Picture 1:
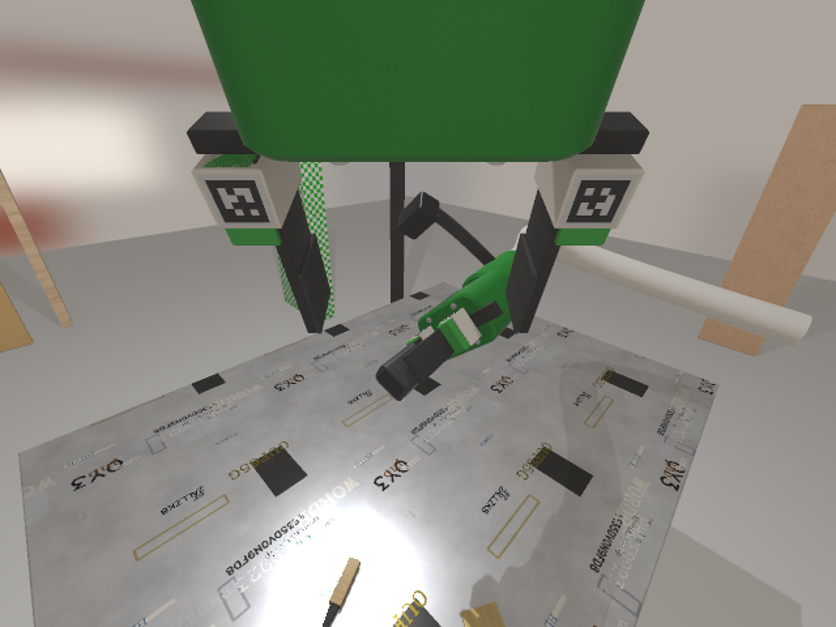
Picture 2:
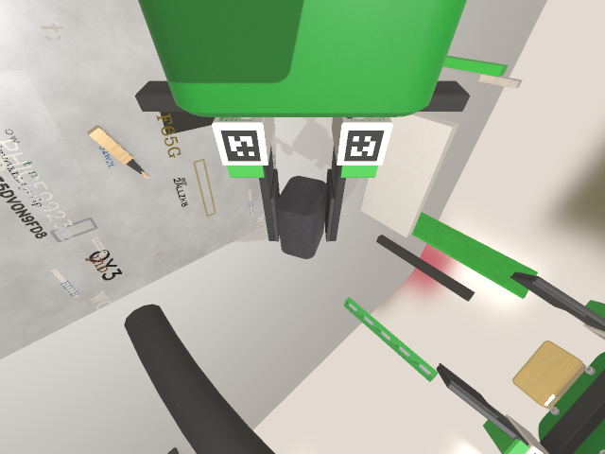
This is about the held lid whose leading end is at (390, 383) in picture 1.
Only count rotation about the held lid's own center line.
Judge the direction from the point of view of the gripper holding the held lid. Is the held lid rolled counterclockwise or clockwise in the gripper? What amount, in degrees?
clockwise, 19°

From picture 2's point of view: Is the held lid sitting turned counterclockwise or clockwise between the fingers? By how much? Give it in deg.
clockwise, 19°

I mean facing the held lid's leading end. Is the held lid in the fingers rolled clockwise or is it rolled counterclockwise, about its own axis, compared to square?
counterclockwise
